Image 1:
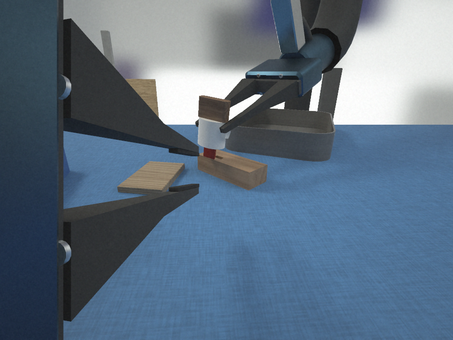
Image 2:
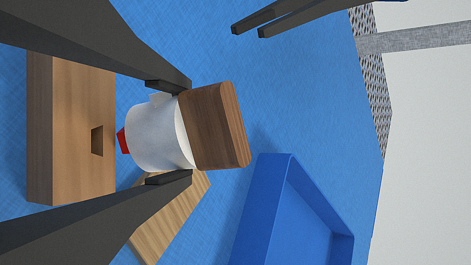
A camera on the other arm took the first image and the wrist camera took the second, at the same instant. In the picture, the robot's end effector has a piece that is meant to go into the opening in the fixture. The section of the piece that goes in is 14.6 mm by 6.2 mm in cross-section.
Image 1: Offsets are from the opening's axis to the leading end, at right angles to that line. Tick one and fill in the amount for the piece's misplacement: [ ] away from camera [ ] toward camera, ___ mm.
Toward camera, 8.3 mm
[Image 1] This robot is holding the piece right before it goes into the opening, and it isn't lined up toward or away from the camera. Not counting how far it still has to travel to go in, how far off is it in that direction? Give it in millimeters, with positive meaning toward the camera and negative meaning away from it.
+8.3 mm
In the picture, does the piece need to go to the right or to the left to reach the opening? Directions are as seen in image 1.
It needs to go to the right.
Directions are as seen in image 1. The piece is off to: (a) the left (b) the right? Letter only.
a
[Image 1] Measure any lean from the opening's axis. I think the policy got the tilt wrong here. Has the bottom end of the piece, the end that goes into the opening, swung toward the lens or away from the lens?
away
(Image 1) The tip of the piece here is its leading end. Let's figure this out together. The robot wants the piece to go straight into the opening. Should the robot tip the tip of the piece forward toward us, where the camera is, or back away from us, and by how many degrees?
Forward toward us, 5 degrees.
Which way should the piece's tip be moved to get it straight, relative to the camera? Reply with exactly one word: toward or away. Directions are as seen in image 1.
toward
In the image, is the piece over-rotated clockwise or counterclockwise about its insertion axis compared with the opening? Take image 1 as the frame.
counterclockwise
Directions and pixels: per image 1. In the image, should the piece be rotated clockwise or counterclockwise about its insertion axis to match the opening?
clockwise
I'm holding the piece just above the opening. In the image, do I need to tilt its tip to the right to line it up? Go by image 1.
Yes
